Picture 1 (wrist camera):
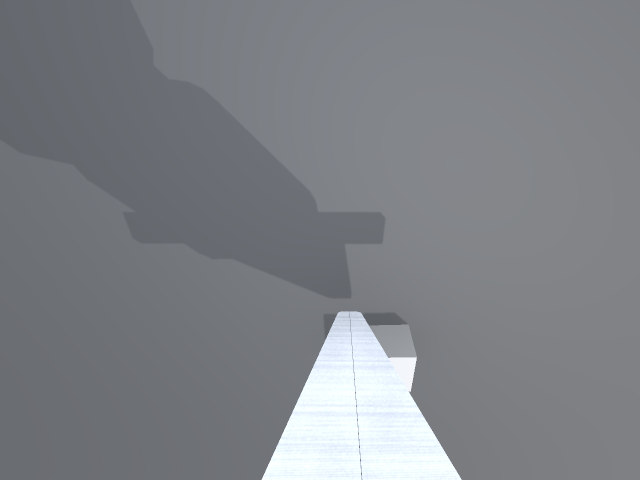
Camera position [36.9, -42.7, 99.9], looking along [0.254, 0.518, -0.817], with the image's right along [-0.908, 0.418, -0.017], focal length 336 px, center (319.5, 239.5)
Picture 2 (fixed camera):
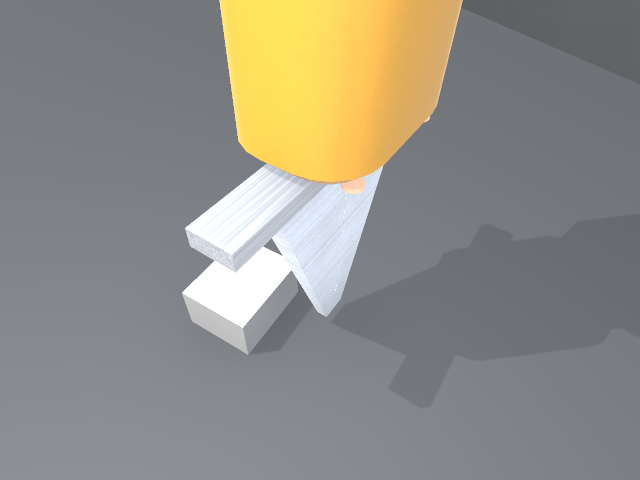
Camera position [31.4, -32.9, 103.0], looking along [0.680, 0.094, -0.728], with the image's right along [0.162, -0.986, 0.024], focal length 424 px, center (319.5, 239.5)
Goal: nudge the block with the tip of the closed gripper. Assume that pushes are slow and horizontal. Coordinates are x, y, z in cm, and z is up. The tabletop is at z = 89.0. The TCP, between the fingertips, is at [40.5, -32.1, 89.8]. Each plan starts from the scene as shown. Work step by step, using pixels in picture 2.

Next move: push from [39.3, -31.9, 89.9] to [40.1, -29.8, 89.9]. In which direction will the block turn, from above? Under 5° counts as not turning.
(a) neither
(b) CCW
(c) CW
Center of mass: [244, 292]
Path: [318, 332] to [265, 304]
The line of the push goes through the center of mass.
That leaves almost no lever to turn it.
Answer: a

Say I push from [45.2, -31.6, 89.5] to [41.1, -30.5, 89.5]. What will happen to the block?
Center of mass: [244, 292]
Path: [332, 224] to [290, 291]
Looking along the push, its line passes 1.4 cm left of the center of mass.
Pushing on the left turns it clockwise.
Answer: It slides, and turns clockwise by about 25° (seen from above).

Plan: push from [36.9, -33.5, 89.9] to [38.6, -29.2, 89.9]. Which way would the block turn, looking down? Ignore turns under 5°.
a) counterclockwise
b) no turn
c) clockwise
Center of mass: [244, 292]
Path: [356, 406] to [236, 336]
Looking along the push, its line passes 1.6 cm left of the center of mass.
Pushing on the left turns it clockwise.
Answer: c

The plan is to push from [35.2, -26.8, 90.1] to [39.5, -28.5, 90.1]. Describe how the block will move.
Center of mass: [244, 292]
Path: [125, 420] to [226, 309]
The line of the push goes through the center of mass.
That leaves almost no lever to turn it.
Answer: It slides along with almost no turn.

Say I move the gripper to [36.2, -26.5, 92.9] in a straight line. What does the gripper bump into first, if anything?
Path of the gripper's tip: [329, 306] to [101, 340]
Height above the table: 0.8 cm to 3.9 cm
Nothing is in the way.
Answer: Nothing
